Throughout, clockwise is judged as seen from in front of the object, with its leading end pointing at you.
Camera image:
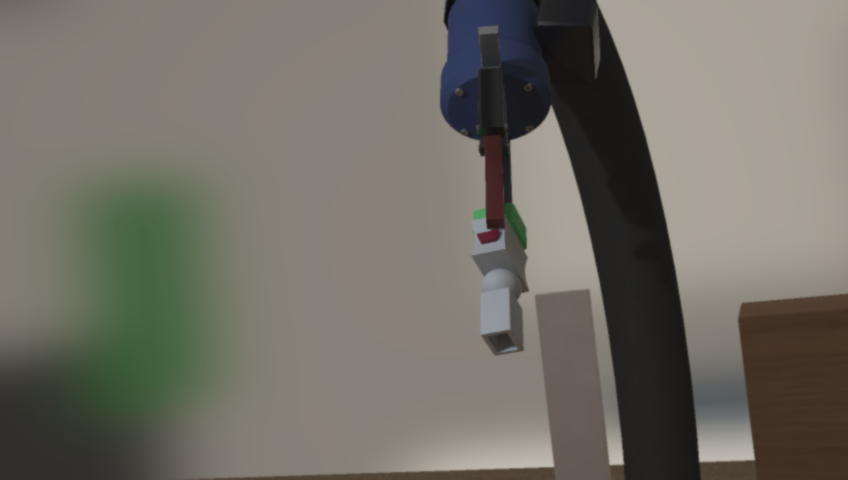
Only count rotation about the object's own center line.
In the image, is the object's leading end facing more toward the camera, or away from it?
Toward

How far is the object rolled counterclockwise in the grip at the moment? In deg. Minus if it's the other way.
15
